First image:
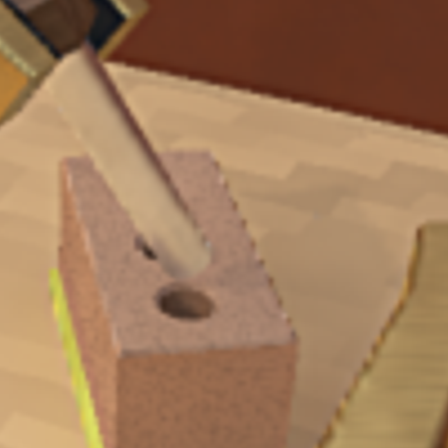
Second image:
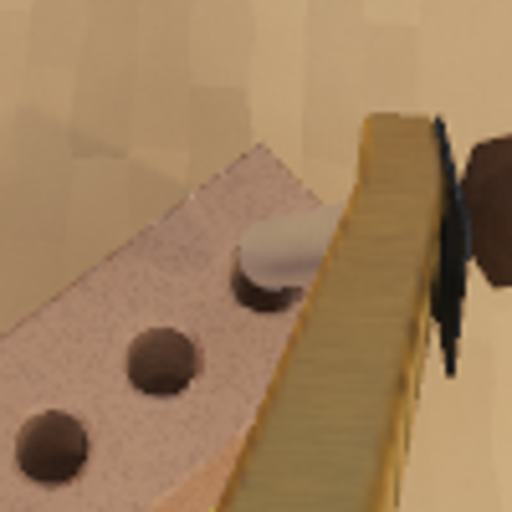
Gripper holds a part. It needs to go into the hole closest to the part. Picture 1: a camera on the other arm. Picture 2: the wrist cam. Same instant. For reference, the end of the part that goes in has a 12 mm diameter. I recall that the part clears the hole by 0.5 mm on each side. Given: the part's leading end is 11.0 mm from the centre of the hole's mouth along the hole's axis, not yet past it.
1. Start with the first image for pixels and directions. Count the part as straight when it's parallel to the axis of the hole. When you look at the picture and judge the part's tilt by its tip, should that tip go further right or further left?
The tip should go further left.
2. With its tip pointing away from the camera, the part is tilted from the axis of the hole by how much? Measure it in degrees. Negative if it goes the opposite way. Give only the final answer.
16
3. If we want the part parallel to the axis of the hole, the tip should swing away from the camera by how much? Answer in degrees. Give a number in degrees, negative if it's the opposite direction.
-16
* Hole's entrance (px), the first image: [187, 300]
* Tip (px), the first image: [189, 260]
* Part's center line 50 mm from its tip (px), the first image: [93, 106]
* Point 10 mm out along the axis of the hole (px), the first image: [190, 264]
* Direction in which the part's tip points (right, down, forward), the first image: [0.37, 0.62, 0.69]
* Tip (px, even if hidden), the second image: [268, 254]
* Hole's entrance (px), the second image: [266, 276]
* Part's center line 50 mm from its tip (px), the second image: [428, 228]
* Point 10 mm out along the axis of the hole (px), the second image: [267, 255]
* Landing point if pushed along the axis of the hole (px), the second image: [266, 278]
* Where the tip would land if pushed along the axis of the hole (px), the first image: [186, 300]
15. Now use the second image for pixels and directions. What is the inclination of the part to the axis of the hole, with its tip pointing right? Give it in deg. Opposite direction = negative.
-26
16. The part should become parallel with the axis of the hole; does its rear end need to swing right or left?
Left
